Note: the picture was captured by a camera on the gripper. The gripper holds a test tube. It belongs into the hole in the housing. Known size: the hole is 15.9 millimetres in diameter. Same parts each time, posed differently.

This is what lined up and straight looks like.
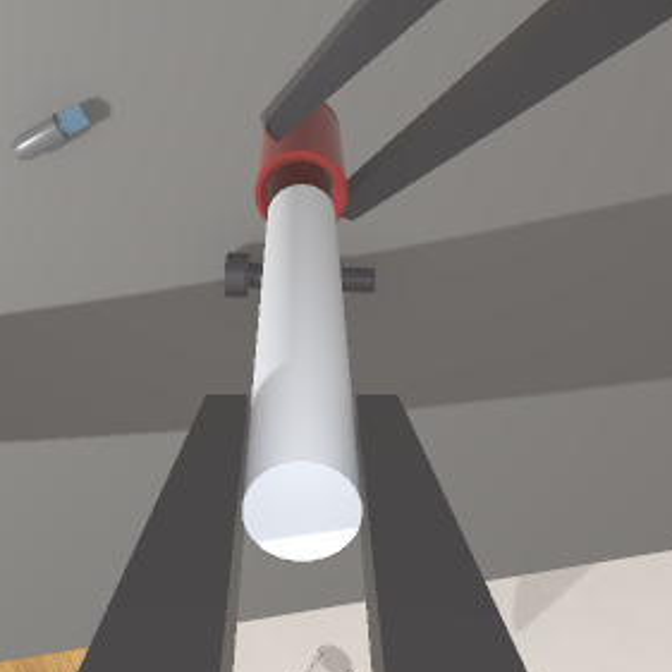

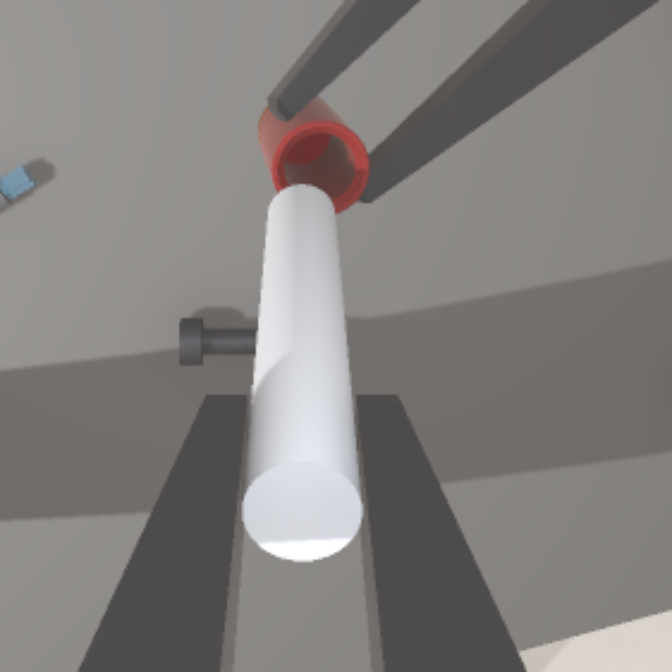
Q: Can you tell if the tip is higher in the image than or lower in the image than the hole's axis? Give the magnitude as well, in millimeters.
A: 9.7 mm lower
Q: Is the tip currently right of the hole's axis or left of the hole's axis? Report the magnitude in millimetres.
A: 4.5 mm left
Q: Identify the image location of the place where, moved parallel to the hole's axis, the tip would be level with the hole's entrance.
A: [300, 212]

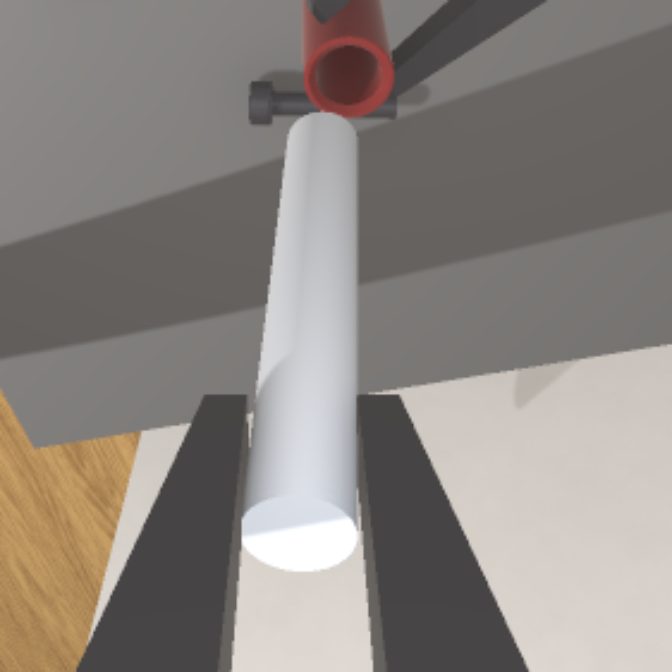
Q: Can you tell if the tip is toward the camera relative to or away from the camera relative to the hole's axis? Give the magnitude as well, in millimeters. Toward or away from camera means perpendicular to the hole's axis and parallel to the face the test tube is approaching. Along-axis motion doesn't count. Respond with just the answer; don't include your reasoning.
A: 0.9 mm toward
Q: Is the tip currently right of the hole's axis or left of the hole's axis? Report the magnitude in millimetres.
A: 6.9 mm left
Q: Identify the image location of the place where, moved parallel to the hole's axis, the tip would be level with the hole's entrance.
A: [320, 77]

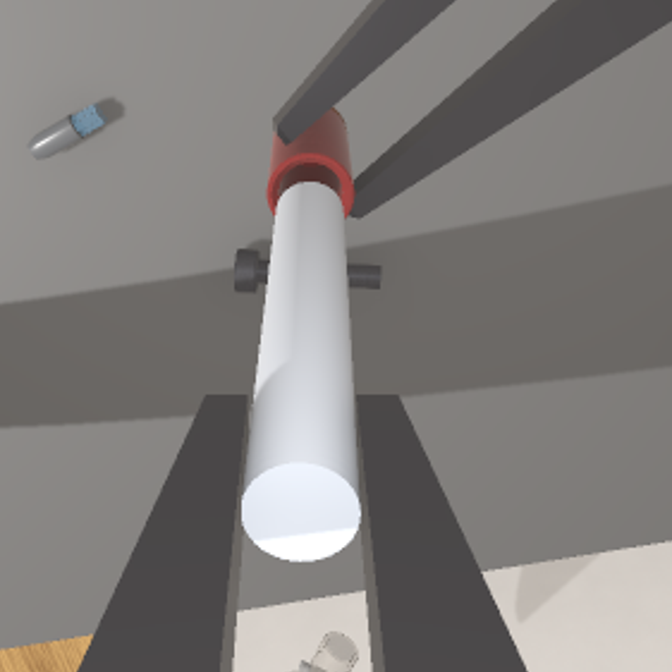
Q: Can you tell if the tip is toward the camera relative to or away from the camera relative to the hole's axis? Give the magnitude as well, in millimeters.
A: 5.8 mm toward
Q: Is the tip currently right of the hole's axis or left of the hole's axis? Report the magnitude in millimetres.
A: 0.2 mm left
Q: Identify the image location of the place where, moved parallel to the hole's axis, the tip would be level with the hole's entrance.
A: [309, 172]

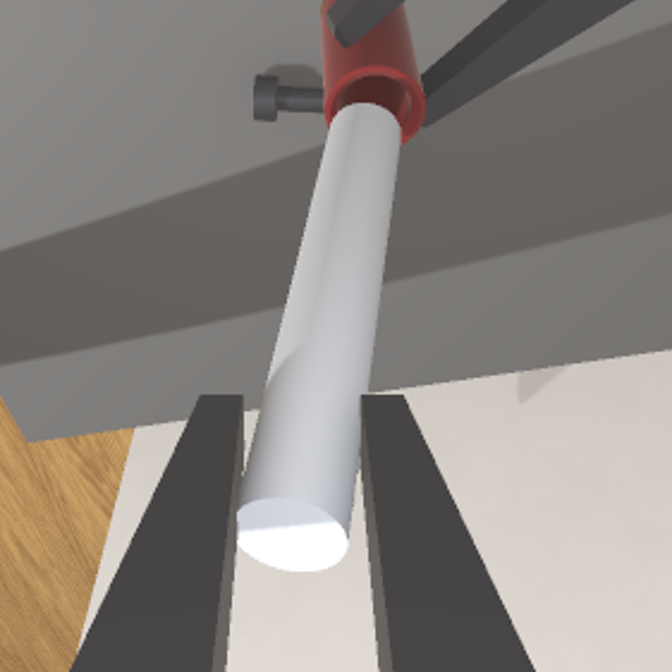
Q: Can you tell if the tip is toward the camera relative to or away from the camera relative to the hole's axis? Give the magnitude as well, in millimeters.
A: 0.6 mm away
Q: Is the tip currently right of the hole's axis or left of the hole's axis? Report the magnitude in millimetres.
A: 2.5 mm left
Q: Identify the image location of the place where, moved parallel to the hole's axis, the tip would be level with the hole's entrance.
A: [364, 115]

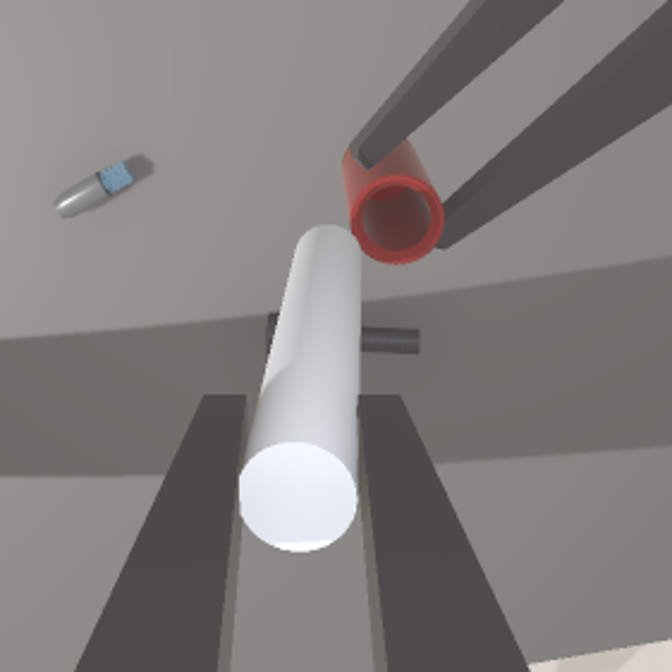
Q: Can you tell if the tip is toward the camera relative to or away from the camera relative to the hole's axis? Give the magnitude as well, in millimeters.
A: 2.1 mm away
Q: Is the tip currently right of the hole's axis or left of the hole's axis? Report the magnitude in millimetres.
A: 16.8 mm left
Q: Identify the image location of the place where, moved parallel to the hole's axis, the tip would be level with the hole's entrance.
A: [327, 242]

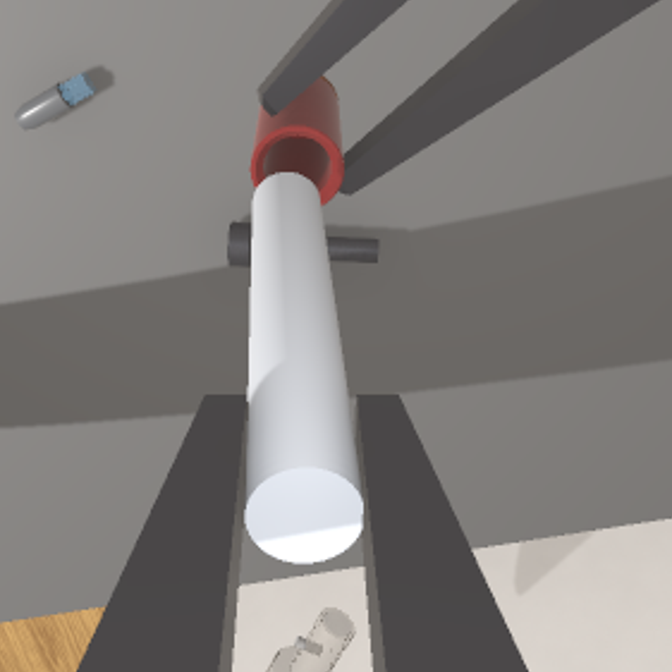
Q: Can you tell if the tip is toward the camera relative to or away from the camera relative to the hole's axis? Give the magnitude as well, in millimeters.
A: 2.4 mm away
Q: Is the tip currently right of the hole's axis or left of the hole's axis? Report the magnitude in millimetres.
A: 2.1 mm left
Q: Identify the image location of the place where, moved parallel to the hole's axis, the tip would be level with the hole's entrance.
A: [287, 179]

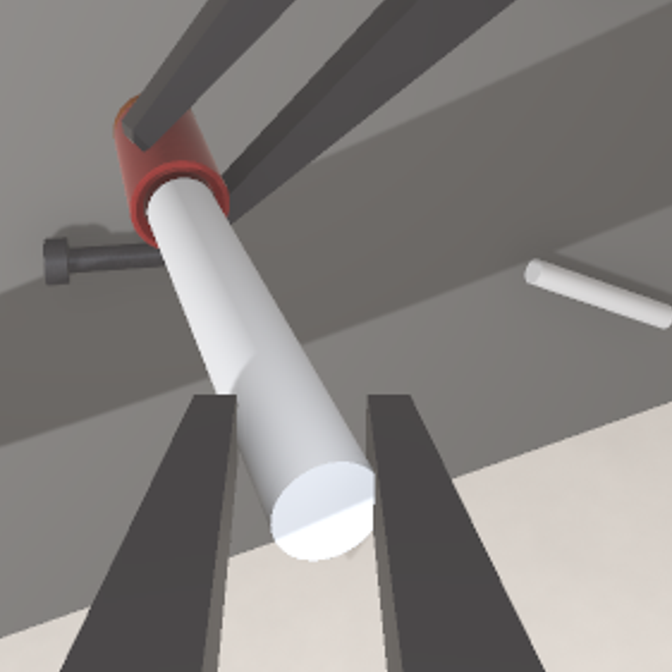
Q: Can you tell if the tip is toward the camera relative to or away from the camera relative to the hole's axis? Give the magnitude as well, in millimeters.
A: 0.1 mm toward
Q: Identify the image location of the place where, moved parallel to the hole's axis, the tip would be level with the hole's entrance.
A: [180, 207]
